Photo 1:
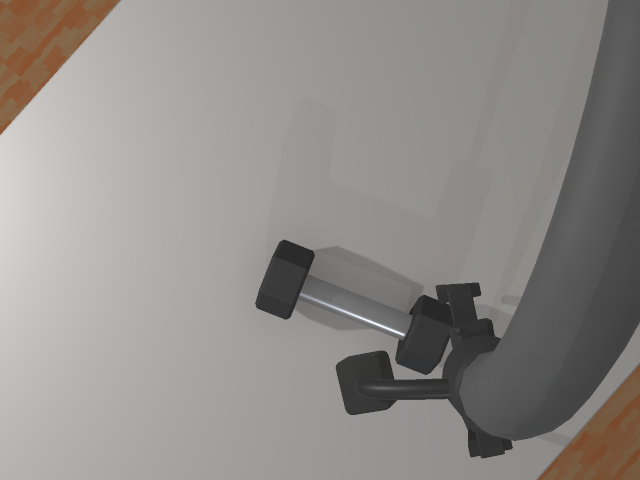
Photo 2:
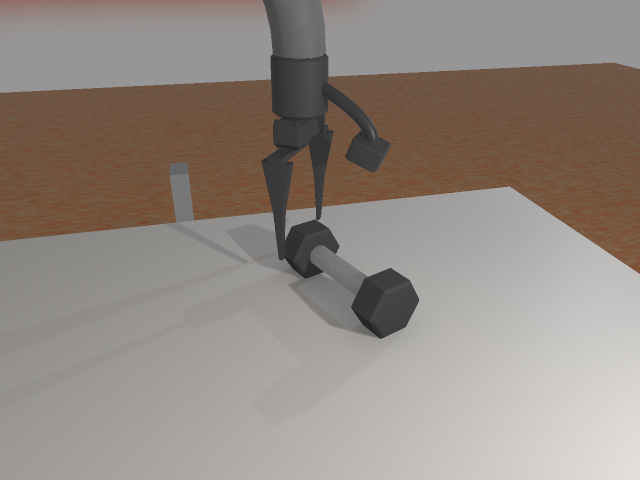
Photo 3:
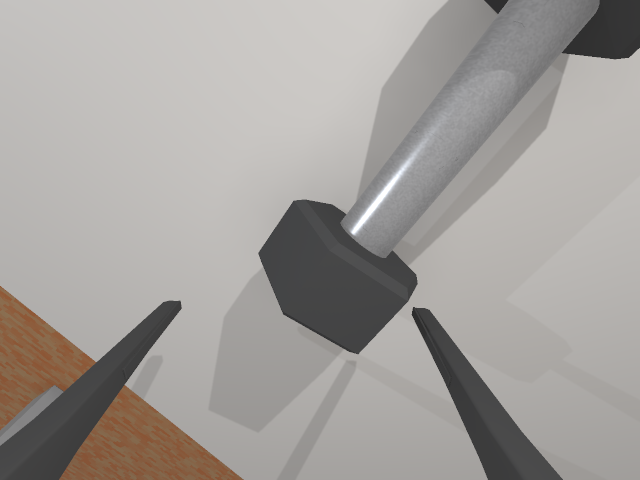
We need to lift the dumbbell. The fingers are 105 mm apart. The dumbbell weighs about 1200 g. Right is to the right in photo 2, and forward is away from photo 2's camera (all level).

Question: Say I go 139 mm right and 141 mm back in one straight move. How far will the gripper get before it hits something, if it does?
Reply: About 110 mm
